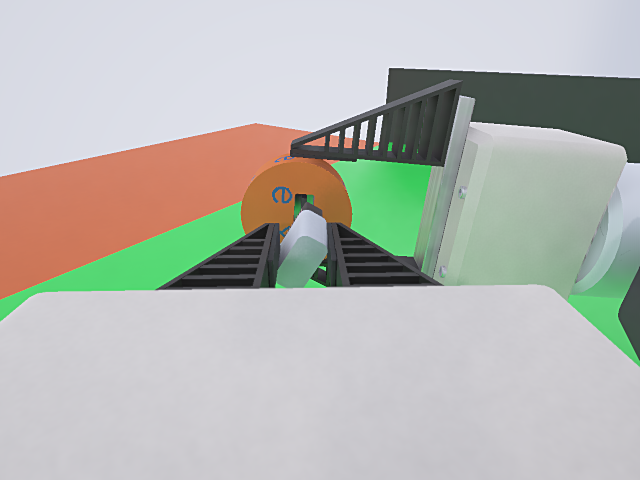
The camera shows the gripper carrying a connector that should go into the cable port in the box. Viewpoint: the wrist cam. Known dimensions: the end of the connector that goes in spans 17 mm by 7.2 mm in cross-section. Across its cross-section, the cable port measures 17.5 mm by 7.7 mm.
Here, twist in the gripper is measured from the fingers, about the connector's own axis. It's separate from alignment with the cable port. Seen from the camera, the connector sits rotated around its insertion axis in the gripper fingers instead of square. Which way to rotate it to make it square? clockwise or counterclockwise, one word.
counterclockwise
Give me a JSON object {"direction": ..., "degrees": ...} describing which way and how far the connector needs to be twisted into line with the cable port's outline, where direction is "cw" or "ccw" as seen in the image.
{"direction": "ccw", "degrees": 27}
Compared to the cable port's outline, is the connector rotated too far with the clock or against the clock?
with
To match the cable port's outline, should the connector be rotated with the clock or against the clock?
against
